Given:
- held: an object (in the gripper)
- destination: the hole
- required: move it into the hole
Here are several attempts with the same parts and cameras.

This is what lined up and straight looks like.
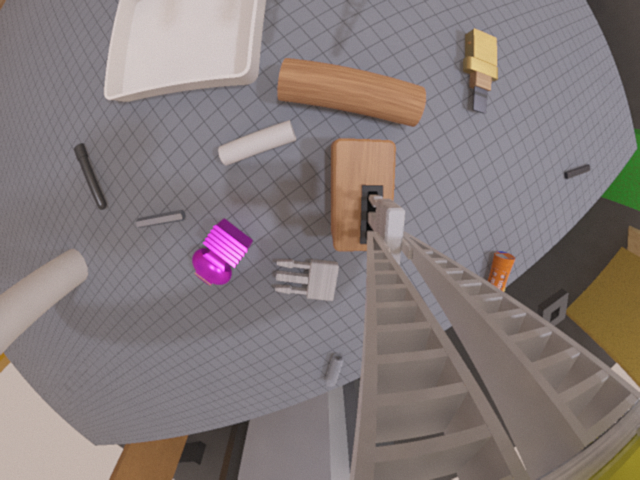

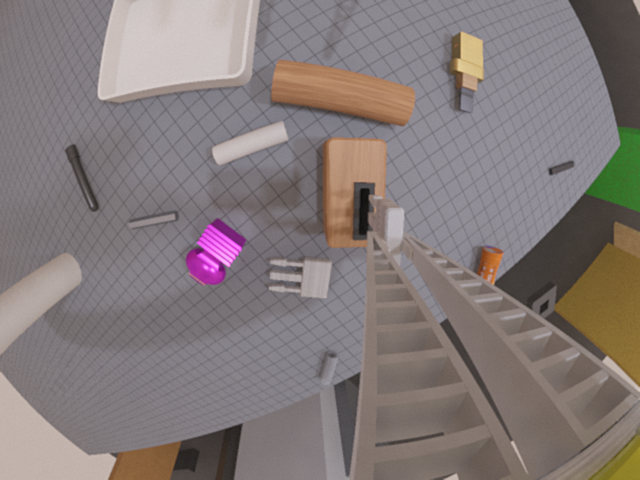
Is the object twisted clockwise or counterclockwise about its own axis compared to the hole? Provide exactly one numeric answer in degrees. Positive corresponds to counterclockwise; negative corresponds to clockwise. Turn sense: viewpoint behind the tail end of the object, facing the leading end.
1

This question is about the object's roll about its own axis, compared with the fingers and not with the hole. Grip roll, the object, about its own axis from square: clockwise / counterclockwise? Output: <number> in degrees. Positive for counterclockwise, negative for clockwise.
1

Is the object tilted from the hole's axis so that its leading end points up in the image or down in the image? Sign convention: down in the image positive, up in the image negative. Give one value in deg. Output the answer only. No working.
-1

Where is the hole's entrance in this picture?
(364, 212)

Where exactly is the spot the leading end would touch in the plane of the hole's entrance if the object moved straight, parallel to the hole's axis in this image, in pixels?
(369, 213)

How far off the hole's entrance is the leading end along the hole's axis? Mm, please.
9.5 mm

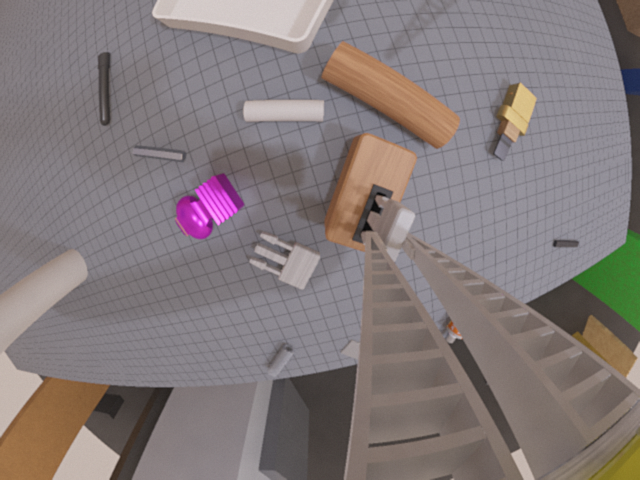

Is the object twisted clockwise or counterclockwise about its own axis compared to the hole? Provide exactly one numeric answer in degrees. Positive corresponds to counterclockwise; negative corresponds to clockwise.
0

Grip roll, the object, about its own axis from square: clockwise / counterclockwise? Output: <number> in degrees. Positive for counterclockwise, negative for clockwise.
-19

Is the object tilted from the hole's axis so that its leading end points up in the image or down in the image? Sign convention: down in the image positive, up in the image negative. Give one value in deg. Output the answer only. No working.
0

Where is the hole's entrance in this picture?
(373, 216)

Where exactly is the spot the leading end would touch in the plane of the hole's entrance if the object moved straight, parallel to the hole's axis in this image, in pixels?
(372, 216)

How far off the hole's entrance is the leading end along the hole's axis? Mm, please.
2.3 mm

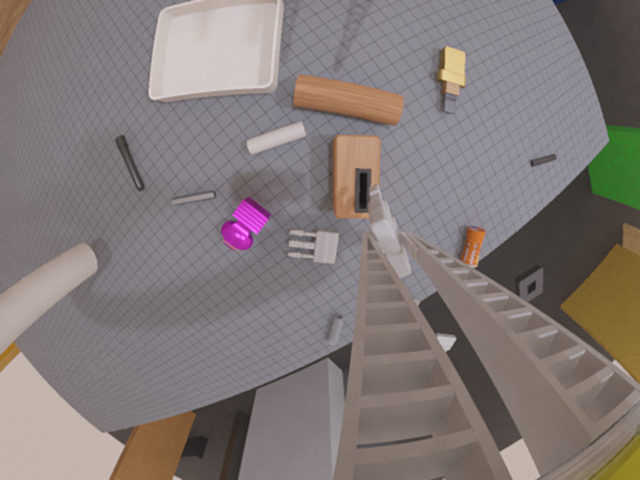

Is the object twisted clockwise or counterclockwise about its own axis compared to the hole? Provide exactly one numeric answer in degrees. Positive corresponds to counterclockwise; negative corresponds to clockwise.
29

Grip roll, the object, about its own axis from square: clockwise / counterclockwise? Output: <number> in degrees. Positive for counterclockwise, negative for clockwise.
30

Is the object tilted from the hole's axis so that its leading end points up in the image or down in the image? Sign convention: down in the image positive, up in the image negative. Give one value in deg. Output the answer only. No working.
-14

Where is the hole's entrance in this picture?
(363, 191)

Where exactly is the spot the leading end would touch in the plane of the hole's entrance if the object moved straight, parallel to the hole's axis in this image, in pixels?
(364, 187)

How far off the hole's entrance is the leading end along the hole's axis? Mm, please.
Hard to tell when looking along the axis: roughly 52 to 77 mm. A look from the side would settle it.
